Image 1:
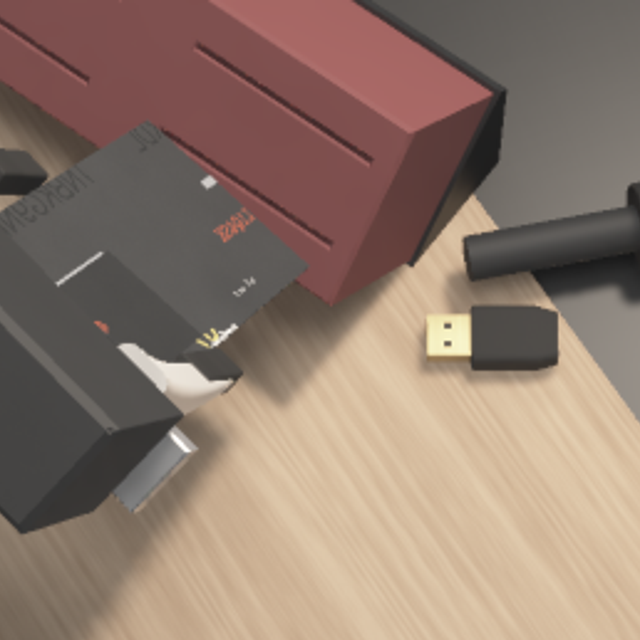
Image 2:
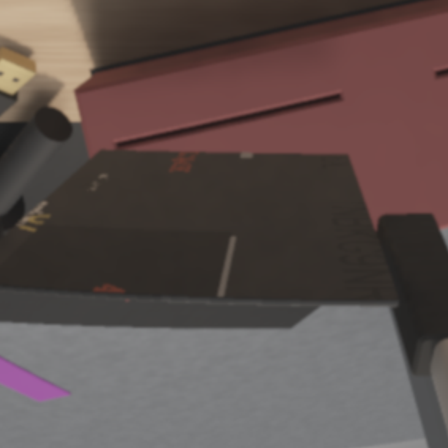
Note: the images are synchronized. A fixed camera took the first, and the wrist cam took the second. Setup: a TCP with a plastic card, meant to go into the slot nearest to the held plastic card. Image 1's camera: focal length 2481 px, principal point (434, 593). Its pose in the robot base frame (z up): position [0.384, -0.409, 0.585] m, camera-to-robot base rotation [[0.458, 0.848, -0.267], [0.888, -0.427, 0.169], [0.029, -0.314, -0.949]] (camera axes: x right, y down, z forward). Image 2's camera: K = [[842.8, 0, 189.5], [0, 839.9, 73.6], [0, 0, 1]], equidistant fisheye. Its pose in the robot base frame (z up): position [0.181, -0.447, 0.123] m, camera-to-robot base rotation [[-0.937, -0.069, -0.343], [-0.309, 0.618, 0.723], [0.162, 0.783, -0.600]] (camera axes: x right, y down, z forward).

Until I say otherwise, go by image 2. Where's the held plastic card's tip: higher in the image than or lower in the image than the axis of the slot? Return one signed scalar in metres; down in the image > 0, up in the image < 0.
0.0049
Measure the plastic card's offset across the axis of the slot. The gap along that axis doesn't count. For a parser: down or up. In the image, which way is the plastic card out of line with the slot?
down
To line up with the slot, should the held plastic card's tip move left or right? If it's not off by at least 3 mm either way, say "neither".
neither
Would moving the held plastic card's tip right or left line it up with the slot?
Right
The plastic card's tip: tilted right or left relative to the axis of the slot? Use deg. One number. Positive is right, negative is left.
6
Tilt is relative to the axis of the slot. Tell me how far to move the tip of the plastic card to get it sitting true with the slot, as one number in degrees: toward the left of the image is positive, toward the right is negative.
6°
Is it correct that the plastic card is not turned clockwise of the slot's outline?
No
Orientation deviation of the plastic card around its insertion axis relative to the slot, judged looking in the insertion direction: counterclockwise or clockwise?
clockwise
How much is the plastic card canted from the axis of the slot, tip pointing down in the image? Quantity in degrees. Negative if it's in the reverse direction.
-1
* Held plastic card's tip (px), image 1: (228, 194)
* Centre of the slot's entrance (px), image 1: (244, 187)
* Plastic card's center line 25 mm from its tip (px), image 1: (187, 223)
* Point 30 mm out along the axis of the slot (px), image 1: (185, 214)
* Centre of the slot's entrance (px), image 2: (228, 120)
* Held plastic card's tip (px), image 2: (223, 154)
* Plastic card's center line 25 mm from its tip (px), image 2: (213, 180)
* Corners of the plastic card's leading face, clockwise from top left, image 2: (106, 149), (341, 153), (341, 157), (107, 153)
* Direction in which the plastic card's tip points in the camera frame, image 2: [0.11, -0.11, 0.99]
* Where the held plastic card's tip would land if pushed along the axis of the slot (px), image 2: (220, 141)
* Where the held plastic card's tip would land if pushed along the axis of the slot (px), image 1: (260, 179)
